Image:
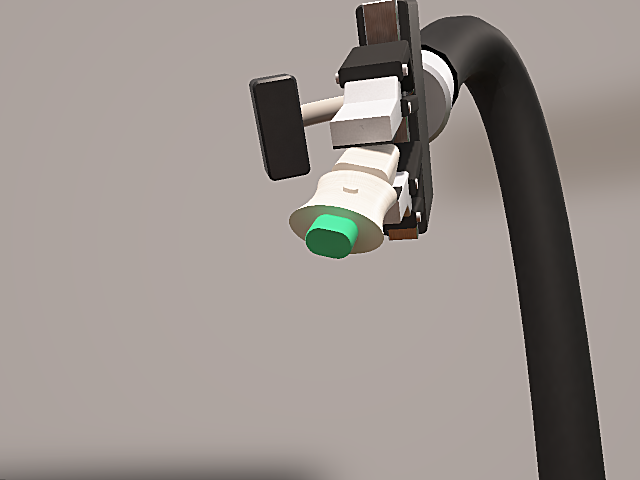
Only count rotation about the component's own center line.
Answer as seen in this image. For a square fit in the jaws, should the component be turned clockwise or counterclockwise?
Counterclockwise
